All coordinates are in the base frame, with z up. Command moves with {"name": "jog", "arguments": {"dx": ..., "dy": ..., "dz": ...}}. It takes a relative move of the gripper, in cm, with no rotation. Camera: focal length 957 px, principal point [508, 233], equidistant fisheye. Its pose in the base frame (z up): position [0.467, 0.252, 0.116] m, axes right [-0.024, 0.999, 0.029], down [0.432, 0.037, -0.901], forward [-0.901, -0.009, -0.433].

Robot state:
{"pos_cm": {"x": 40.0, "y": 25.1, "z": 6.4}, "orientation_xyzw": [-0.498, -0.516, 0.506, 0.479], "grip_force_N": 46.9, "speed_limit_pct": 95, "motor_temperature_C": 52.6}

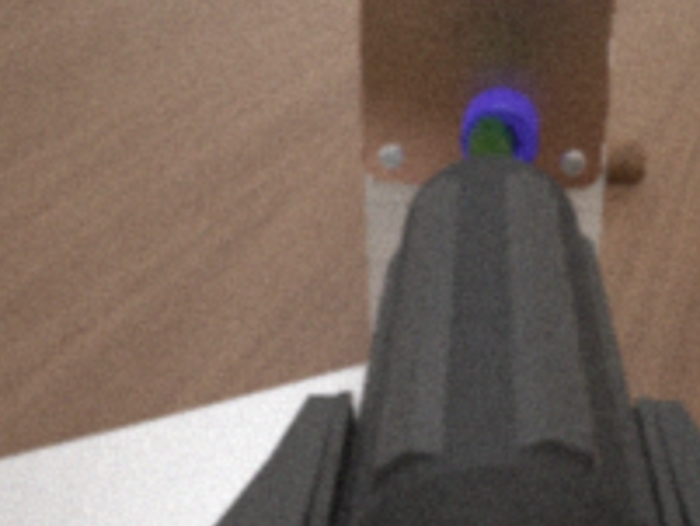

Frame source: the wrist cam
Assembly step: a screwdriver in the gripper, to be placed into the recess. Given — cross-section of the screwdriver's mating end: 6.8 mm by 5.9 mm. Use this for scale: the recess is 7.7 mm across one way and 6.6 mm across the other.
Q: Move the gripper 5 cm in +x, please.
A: {"name": "jog", "arguments": {"dx": 5.0, "dy": 0.0, "dz": 0.0}}
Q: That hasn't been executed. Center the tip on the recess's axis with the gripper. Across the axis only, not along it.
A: {"name": "jog", "arguments": {"dx": 0.0, "dy": 0.2, "dz": -0.2}}
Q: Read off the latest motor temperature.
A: 52.6 C
